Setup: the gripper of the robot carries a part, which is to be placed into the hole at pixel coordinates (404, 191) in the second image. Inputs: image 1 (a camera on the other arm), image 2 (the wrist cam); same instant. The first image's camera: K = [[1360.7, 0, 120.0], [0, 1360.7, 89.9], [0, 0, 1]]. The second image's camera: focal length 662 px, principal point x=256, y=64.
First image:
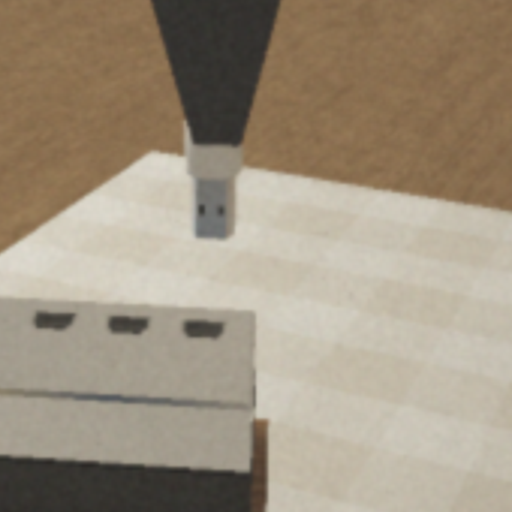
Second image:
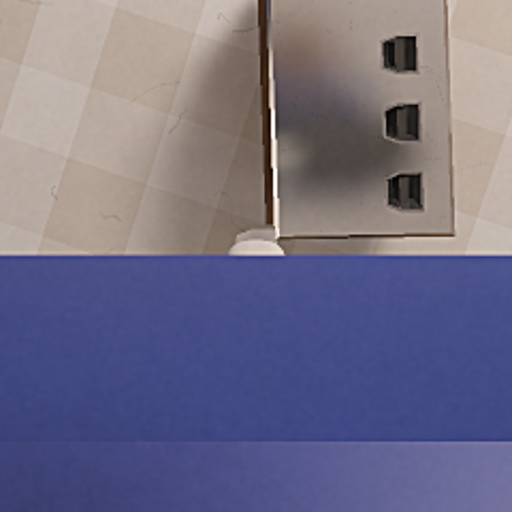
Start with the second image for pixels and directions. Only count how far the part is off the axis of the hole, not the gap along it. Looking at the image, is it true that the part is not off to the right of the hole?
Yes
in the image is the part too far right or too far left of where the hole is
too far left
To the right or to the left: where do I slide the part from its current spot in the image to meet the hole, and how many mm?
To the right, 33.5 mm
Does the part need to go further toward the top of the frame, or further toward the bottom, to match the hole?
Further toward the top
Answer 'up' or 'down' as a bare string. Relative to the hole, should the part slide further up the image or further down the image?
up
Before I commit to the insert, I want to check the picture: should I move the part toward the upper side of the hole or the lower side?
Move it toward the upper side in the picture.
